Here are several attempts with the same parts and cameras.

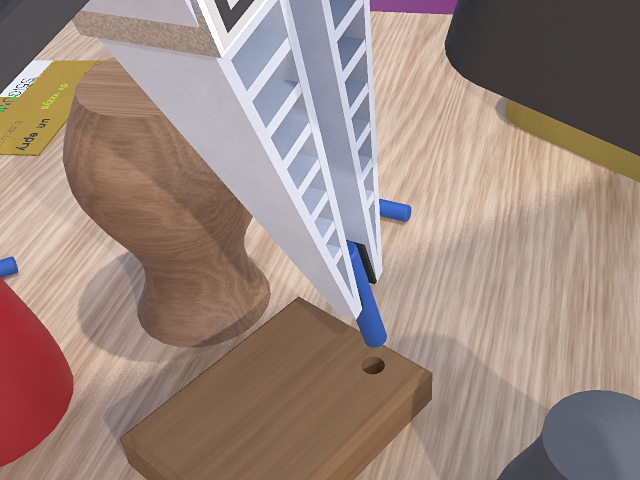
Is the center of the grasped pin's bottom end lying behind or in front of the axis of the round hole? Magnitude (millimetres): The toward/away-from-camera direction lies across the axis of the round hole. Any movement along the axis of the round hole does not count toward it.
in front, 0.5 mm
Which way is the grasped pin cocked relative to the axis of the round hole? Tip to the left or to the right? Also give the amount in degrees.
right, 9 degrees
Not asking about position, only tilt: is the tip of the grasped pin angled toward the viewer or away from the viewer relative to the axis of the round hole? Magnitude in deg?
away, 13 degrees

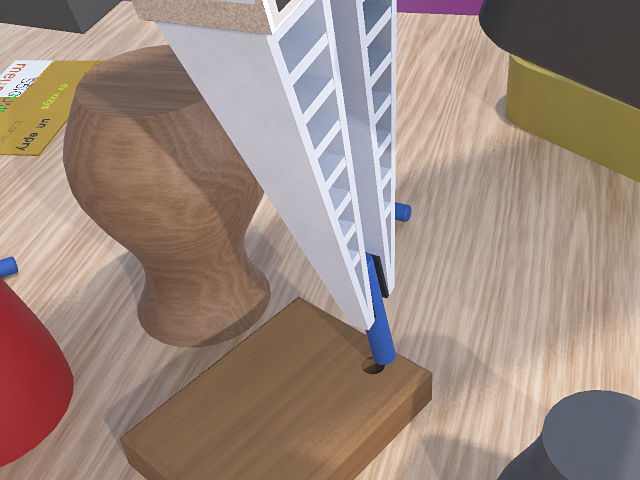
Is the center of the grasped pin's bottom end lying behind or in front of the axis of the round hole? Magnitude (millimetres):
behind, 0.3 mm
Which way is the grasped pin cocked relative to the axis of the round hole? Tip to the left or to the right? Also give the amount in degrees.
right, 7 degrees
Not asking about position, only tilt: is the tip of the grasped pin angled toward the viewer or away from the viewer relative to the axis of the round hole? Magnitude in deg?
away, 7 degrees

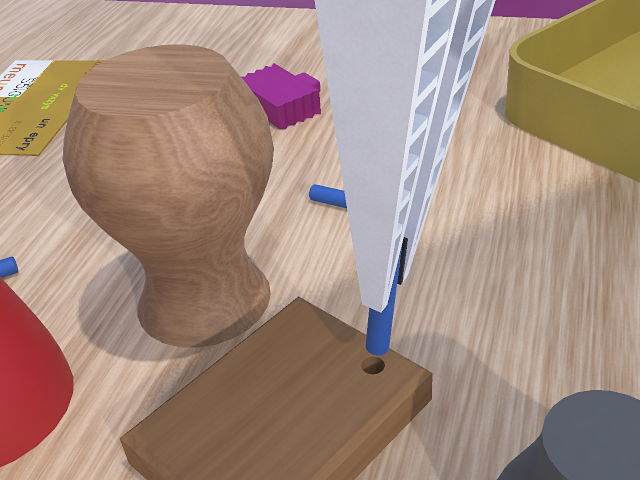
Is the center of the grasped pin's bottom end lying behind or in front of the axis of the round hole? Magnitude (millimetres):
in front, 2.4 mm
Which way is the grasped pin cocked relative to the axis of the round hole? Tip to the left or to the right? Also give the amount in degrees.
left, 6 degrees
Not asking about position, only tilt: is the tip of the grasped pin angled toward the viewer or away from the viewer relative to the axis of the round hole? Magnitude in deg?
away, 4 degrees

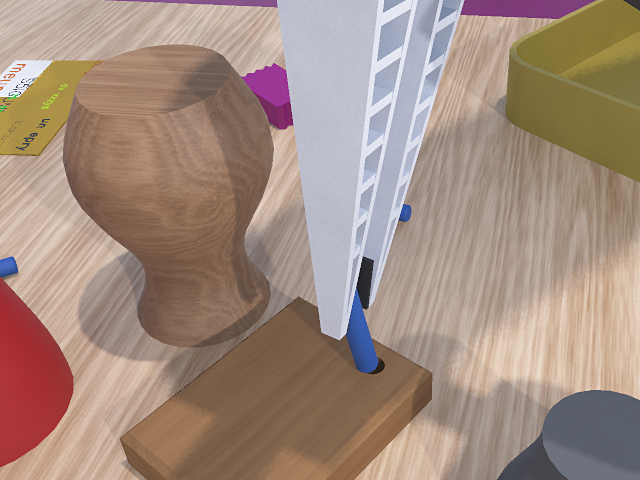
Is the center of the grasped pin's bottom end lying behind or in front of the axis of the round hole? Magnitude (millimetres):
in front, 0.8 mm
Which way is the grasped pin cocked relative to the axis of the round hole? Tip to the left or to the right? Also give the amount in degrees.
right, 9 degrees
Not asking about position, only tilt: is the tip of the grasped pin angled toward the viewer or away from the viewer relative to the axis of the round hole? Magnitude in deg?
away, 5 degrees

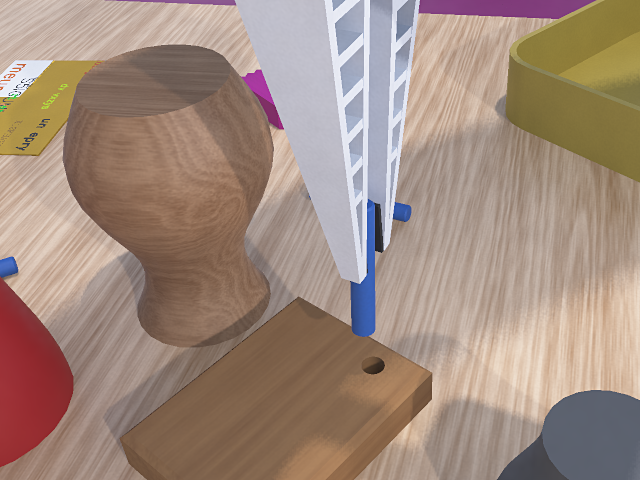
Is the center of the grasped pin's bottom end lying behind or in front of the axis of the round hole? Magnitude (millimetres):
in front, 0.8 mm
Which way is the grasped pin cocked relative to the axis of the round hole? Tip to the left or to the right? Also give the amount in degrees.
left, 2 degrees
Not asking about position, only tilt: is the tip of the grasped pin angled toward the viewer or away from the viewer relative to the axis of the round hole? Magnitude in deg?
toward, 4 degrees
